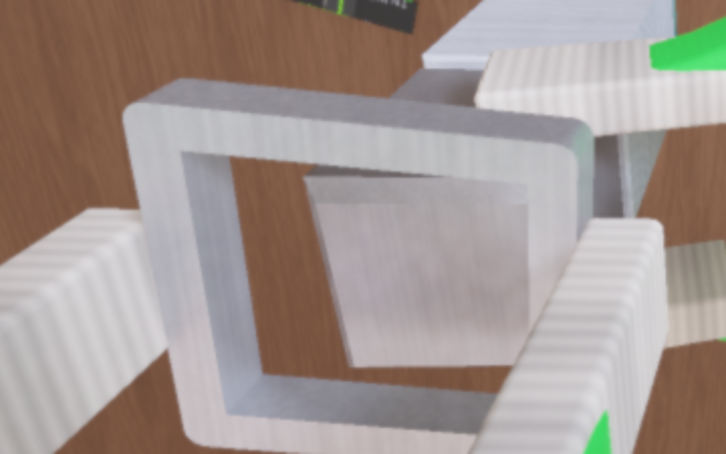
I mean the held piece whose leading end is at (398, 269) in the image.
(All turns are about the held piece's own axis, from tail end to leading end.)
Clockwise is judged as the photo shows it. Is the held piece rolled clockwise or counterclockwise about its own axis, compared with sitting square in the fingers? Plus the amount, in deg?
Clockwise, 5°

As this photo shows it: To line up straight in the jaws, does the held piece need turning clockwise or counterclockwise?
Counterclockwise

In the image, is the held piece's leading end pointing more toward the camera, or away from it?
Away
